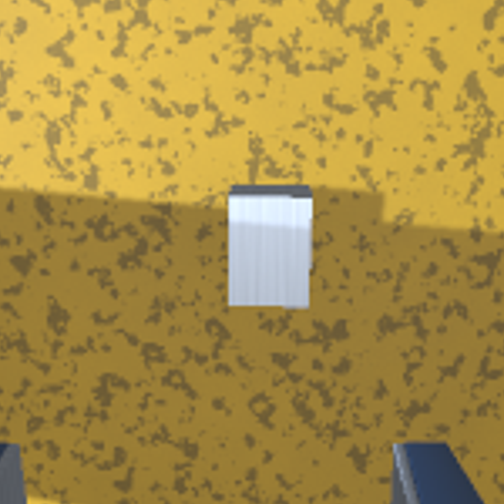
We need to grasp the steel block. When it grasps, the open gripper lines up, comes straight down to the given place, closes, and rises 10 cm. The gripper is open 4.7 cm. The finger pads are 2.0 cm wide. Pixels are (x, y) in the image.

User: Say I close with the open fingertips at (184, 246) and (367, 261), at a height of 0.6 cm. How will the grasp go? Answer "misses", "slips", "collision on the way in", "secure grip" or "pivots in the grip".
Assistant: secure grip
